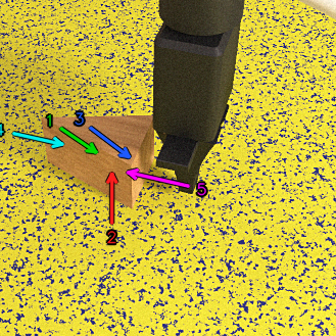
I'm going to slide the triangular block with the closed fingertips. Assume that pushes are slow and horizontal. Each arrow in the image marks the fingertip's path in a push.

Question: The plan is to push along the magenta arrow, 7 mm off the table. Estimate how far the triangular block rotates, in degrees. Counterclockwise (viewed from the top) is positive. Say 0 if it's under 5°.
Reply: 0

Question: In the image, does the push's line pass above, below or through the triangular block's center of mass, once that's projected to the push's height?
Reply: Through it

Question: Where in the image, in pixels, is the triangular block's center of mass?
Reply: (109, 154)

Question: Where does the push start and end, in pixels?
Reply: From (188, 185) to (128, 172)
